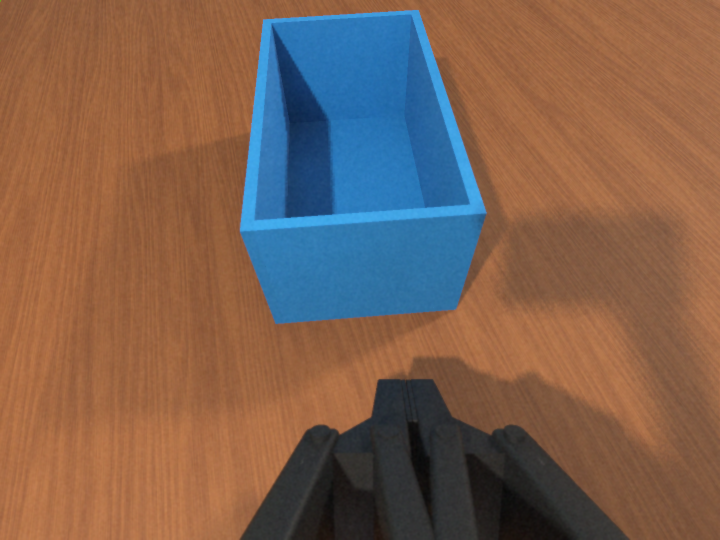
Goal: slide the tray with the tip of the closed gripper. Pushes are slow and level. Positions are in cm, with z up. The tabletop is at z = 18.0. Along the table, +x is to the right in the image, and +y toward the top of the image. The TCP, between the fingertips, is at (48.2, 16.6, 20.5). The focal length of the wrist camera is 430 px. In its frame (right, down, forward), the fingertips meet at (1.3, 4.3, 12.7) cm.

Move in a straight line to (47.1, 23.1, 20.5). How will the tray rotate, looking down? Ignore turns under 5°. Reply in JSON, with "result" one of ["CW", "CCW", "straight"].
{"result": "straight"}
